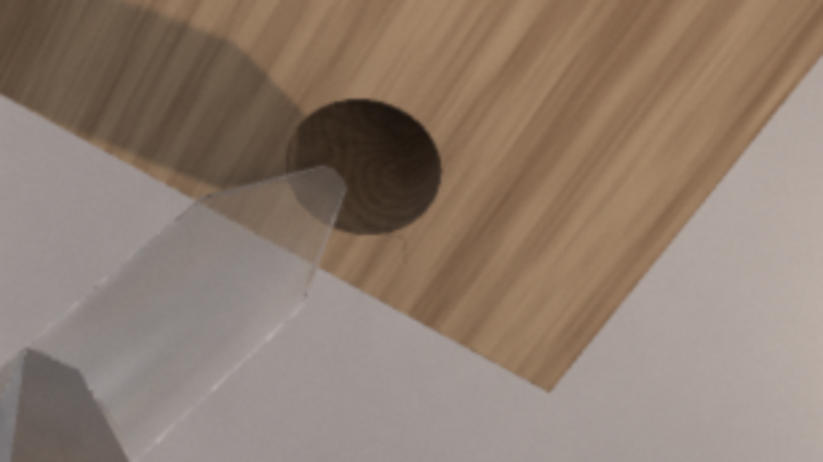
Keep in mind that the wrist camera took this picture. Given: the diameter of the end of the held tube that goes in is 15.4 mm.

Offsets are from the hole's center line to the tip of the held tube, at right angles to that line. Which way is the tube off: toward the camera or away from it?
Away from the camera, 1.3 mm.

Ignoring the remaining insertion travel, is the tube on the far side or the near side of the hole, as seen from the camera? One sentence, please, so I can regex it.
It is on the far side.

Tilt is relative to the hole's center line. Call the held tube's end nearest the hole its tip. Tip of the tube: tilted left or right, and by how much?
Right by 24.9°

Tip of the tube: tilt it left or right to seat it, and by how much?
Left by 24.9°

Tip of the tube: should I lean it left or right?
Left.

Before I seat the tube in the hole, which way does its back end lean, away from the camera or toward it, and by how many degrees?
Away from the camera, by 24.5 degrees.

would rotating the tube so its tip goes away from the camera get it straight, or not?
yes

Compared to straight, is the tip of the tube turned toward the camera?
Yes

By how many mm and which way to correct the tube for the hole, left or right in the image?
2.7 mm right
